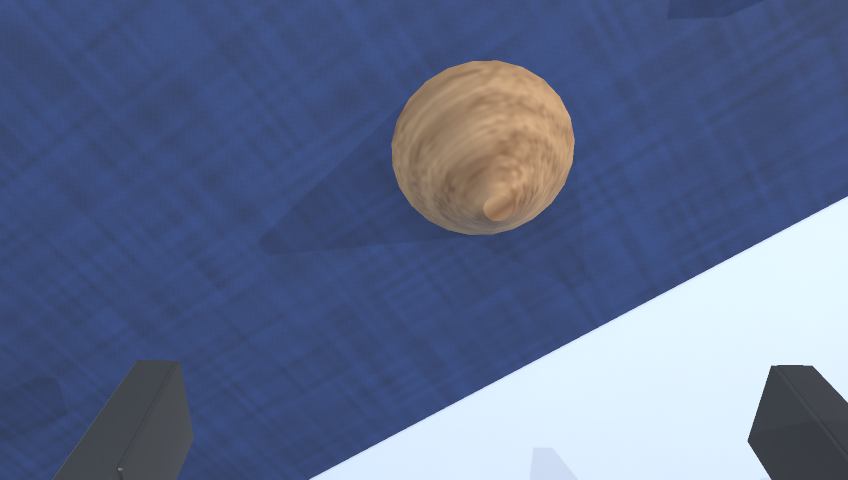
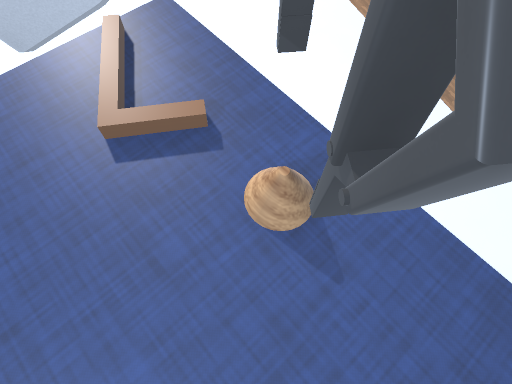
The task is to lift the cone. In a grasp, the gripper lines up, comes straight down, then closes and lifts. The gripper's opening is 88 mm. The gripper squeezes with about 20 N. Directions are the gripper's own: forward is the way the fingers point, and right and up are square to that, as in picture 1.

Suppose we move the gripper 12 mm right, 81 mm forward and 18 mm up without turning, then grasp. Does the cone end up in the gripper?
No
